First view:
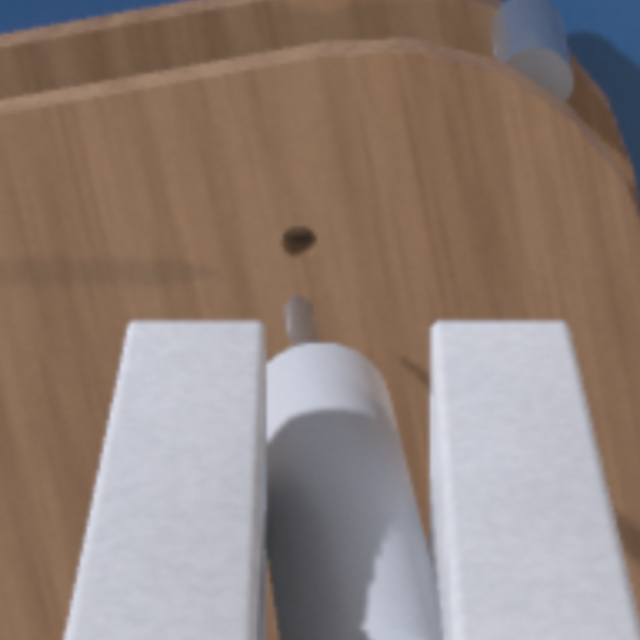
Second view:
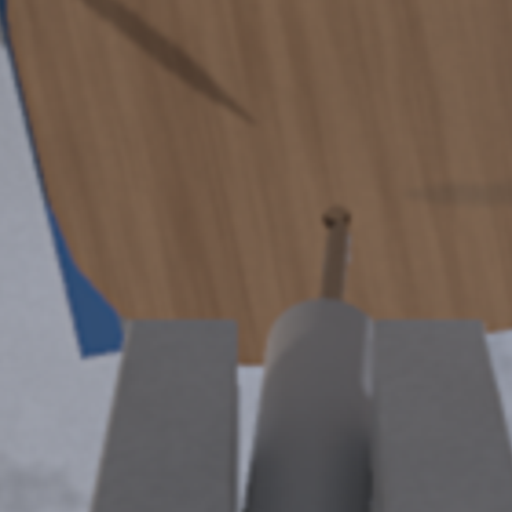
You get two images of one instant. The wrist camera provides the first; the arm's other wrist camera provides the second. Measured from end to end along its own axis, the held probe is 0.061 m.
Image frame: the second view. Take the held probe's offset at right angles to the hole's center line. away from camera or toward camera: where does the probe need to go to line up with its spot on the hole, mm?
away from camera, 2 mm

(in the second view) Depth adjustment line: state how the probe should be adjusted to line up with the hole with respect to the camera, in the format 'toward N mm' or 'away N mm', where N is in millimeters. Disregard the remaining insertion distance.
away 2 mm

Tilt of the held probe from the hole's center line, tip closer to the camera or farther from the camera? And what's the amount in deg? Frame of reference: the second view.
5.0 degrees closer

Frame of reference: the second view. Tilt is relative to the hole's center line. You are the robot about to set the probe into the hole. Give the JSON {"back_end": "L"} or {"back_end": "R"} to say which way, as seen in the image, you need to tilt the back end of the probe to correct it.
{"back_end": "R"}

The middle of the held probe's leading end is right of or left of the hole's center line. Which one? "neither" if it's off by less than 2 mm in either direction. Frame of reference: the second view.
neither

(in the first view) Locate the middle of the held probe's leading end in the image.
(295, 295)

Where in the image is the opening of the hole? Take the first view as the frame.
(299, 242)

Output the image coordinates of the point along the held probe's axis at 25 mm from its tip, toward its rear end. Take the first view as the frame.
(325, 444)

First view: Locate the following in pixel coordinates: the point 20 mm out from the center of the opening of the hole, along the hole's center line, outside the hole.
(297, 379)

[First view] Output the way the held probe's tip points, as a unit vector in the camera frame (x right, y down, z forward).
[-0.07, -0.23, 0.97]

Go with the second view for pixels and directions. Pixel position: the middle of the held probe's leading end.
(340, 219)

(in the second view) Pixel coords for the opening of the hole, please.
(336, 218)

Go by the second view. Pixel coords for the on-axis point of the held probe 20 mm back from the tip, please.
(325, 350)

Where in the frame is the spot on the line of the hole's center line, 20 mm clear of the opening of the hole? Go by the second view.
(341, 326)

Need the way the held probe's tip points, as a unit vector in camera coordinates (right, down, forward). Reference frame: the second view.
[0.08, -0.40, 0.91]

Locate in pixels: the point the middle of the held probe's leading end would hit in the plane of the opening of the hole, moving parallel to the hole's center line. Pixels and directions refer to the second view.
(339, 198)

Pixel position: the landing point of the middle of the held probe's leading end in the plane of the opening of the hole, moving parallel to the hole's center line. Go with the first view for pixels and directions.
(296, 267)
